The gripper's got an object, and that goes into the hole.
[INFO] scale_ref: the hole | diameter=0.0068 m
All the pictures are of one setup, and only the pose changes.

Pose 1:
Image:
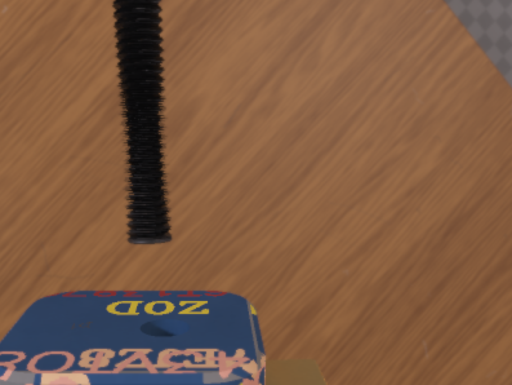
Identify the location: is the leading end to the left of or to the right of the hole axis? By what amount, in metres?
0.0017 m left

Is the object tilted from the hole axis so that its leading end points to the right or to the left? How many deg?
1 degree right

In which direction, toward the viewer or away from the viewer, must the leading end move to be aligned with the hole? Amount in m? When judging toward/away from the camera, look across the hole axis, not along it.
0.0001 m away

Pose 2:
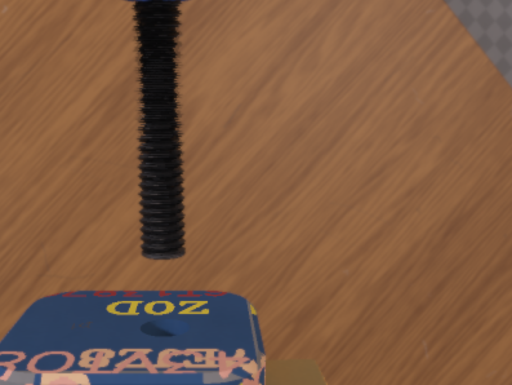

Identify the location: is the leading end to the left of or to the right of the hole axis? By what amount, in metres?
0.0000 m

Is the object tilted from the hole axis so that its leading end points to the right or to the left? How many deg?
0 degrees

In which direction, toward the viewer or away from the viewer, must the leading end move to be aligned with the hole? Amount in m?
0.0000 m

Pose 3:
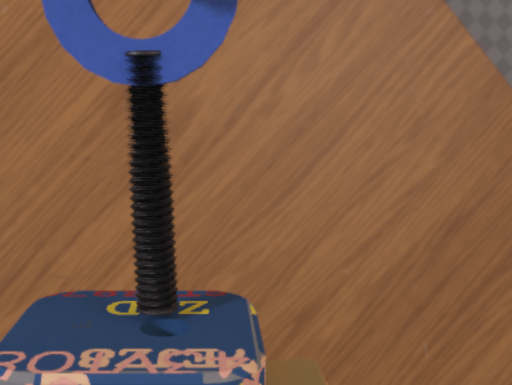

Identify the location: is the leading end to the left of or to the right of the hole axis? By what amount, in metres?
0.0010 m left

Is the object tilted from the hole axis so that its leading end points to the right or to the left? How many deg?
1 degree right

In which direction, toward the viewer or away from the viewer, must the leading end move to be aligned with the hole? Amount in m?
0.0040 m toward

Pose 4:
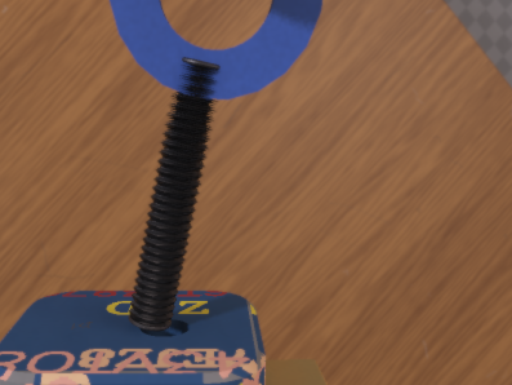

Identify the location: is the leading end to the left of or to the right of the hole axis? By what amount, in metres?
0.0021 m left

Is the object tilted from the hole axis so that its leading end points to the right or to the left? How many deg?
12 degrees left

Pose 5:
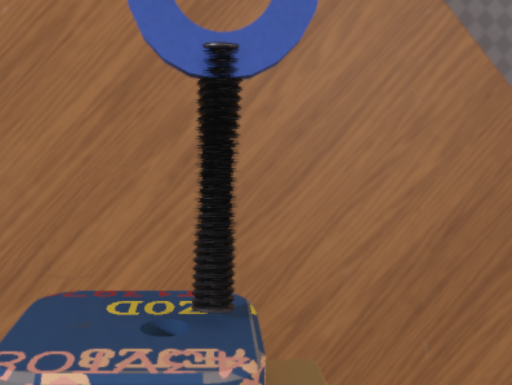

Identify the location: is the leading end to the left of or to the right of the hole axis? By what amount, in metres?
0.0064 m right

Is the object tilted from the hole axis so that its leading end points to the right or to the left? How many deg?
2 degrees left

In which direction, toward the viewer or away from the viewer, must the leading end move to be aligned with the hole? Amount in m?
0.0010 m toward

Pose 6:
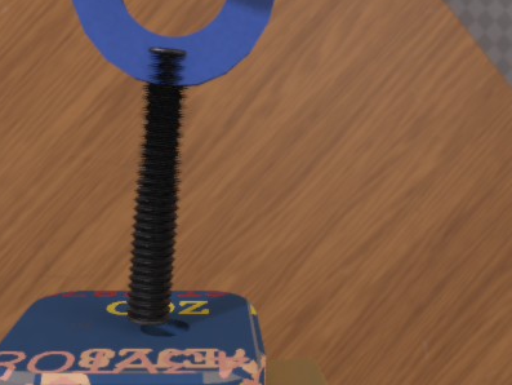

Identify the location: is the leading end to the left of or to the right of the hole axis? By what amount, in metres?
0.0023 m left

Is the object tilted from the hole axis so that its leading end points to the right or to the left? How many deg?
6 degrees left

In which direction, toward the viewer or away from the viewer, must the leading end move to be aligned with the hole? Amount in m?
0.0005 m away

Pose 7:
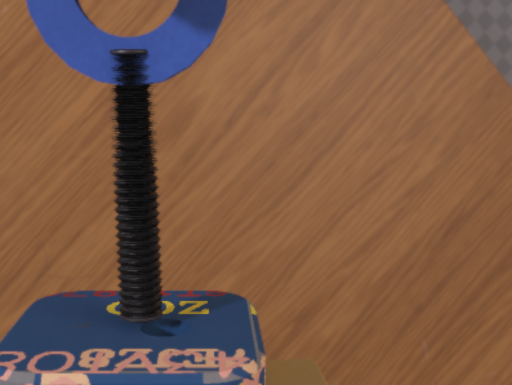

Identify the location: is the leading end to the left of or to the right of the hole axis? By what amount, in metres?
0.0032 m left

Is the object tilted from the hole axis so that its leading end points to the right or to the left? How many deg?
0 degrees

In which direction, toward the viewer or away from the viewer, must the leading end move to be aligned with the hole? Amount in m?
0.0014 m toward

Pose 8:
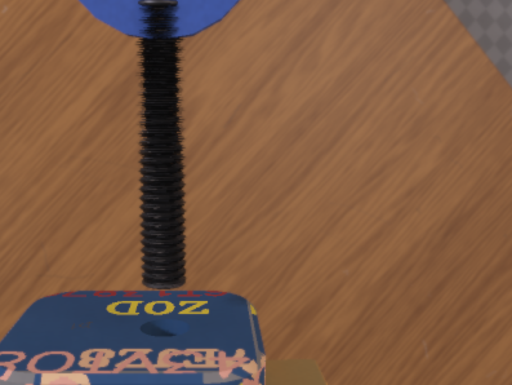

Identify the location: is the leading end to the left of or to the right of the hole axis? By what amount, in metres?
0.0000 m

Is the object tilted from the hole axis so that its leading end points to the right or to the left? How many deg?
1 degree left

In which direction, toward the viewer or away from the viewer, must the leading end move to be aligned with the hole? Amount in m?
0.0002 m away
